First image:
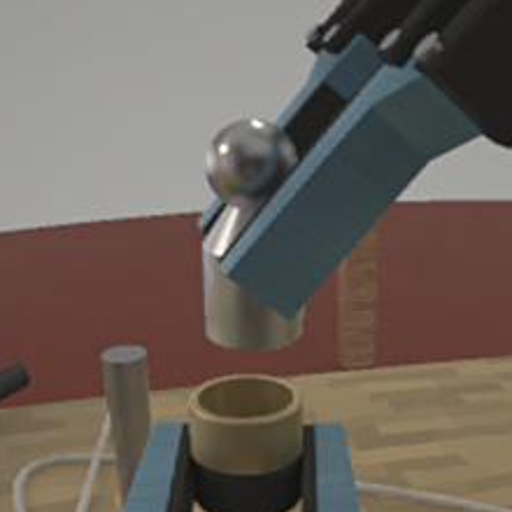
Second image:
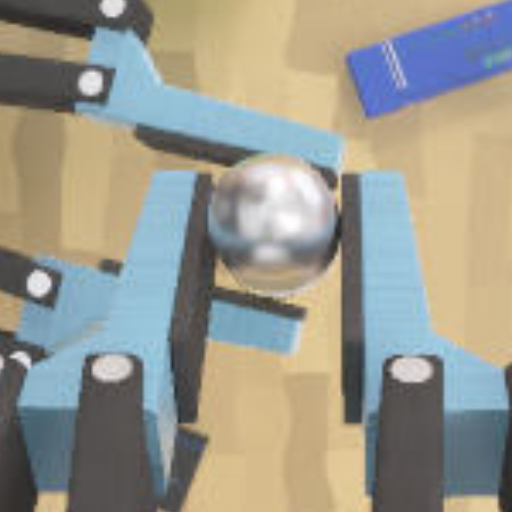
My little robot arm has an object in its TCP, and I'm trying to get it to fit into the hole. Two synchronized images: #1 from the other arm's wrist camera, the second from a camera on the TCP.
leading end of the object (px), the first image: [254, 332]
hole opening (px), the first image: [245, 396]
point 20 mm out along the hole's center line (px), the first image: [243, 300]
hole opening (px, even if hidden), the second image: [273, 229]
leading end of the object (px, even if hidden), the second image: [282, 237]
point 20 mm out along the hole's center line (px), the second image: [271, 219]
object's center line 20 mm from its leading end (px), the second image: [276, 226]
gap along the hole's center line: 13 mm
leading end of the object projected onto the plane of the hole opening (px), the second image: [282, 243]
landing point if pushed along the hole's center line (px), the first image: [255, 392]
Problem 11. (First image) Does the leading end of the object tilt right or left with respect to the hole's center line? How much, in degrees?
0.3° right
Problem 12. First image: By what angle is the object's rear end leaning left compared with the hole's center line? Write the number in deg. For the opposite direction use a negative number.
+0.3
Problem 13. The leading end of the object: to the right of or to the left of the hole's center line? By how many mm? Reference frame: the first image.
2 mm right
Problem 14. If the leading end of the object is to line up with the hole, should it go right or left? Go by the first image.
left
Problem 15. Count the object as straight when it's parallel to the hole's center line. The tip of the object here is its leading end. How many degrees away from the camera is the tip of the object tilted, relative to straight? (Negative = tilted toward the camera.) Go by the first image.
2.2°
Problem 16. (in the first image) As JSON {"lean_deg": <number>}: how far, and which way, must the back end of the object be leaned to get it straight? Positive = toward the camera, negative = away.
{"lean_deg": -2.2}
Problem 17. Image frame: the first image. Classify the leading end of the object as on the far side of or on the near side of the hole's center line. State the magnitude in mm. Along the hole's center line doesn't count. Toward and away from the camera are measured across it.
2 mm to the far side
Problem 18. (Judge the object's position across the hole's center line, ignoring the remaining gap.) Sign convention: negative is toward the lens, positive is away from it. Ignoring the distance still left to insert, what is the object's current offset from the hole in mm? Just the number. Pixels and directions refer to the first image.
2
